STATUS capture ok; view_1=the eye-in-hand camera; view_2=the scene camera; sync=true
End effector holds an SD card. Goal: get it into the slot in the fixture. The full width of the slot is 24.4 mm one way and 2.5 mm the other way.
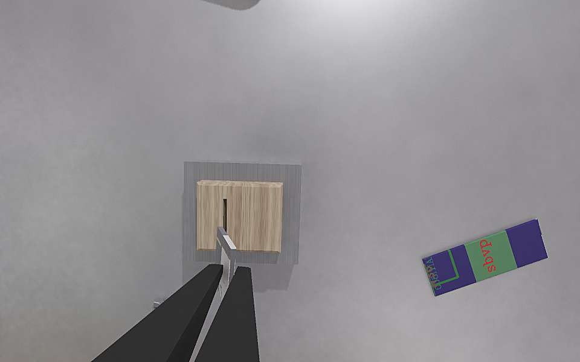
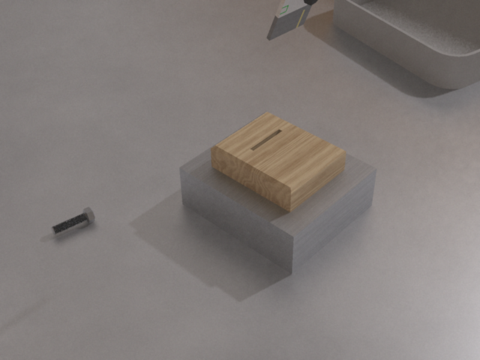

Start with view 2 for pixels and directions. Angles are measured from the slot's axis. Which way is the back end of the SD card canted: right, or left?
It's canted right.
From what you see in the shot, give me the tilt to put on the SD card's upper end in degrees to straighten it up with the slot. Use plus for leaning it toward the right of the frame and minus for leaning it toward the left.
-16°
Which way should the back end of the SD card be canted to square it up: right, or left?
It should be canted left.
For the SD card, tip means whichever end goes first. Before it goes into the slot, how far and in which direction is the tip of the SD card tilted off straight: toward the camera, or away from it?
14° away from the camera
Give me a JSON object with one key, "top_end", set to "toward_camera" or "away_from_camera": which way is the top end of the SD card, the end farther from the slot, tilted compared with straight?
{"top_end": "toward_camera"}
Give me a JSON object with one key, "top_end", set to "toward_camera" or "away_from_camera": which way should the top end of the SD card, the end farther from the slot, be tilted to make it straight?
{"top_end": "away_from_camera"}
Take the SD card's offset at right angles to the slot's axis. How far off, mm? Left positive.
-8.6 mm
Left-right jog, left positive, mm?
8.6 mm
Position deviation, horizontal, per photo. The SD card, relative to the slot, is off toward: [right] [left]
Right
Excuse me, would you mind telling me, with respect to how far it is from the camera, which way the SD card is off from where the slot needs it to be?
Too near the camera
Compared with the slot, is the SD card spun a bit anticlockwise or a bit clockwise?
clockwise
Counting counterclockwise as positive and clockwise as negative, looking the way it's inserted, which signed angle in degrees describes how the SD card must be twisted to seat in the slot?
4°
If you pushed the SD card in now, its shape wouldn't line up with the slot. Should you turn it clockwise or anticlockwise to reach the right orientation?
Turn it anticlockwise.
